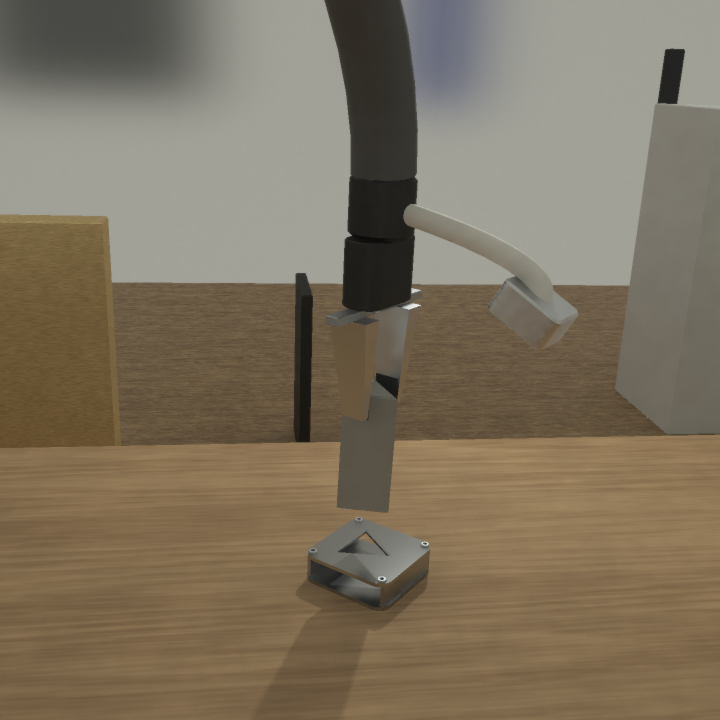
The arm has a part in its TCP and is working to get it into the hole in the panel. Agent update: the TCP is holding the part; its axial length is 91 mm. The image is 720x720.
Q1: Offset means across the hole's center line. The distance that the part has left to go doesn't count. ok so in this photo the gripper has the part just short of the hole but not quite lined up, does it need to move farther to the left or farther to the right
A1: farther to the right
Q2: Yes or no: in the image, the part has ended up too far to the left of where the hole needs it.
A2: Yes
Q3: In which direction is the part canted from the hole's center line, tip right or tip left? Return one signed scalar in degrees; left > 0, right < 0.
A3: 1.5
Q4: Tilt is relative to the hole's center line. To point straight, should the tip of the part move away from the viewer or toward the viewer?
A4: toward
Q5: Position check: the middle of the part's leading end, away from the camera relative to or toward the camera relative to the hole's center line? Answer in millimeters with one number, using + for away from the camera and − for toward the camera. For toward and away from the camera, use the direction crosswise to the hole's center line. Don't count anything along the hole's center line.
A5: 1
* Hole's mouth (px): [363, 545]
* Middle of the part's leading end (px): [363, 503]
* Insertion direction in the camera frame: [-0.04, 0.95, 0.32]
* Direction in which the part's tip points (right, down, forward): [-0.06, 0.93, 0.37]
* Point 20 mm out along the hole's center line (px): [364, 521]
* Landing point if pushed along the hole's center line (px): [361, 544]
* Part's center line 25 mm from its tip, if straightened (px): [365, 472]
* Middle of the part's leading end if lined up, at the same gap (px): [365, 504]
